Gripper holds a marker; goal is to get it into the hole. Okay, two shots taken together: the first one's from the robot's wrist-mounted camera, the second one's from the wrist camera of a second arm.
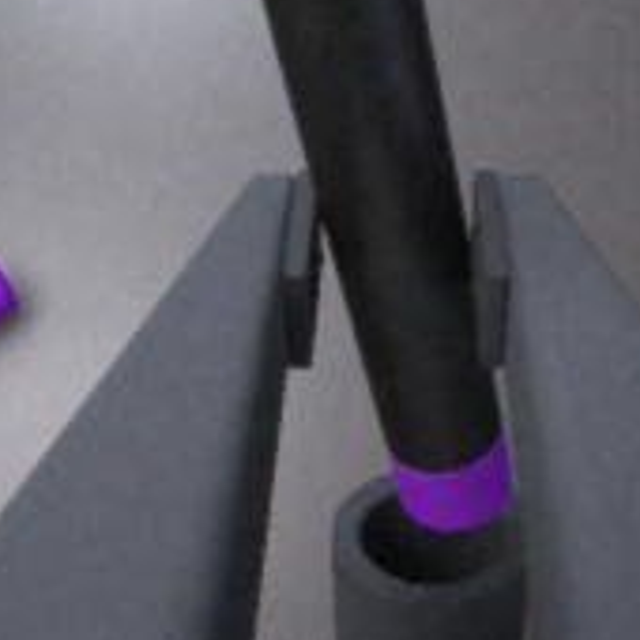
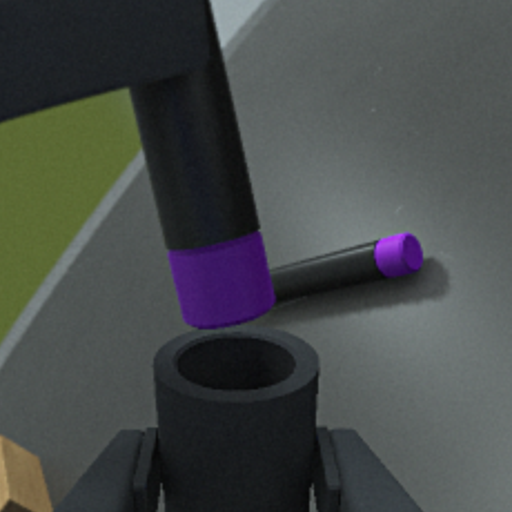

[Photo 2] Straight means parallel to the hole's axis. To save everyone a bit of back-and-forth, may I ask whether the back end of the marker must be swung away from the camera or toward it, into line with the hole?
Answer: Toward
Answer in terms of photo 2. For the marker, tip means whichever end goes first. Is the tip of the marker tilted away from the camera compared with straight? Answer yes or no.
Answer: no
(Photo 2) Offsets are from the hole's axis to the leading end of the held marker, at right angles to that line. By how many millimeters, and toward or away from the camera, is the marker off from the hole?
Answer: 3.5 mm toward the camera.
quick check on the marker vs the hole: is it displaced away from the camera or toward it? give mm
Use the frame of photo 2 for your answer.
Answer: toward the camera, 3.5 mm
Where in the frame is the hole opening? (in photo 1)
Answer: (433, 530)
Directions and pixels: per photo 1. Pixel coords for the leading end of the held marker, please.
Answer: (457, 489)
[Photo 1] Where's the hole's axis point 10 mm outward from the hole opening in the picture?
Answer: (435, 481)
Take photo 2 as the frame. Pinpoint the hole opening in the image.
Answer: (236, 358)
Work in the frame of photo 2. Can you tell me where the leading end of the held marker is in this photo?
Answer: (230, 314)
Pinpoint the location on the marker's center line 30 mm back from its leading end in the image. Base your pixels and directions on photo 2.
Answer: (190, 138)
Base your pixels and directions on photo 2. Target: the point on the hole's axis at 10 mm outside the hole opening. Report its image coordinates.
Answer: (235, 307)
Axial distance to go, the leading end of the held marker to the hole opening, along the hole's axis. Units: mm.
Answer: 10.2 mm
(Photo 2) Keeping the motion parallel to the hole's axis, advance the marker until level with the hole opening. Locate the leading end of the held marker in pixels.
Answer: (231, 368)
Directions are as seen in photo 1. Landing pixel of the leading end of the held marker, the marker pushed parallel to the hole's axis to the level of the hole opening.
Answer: (454, 539)
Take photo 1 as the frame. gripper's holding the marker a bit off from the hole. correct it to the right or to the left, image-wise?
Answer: to the left
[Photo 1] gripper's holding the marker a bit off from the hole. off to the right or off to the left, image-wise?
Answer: to the right
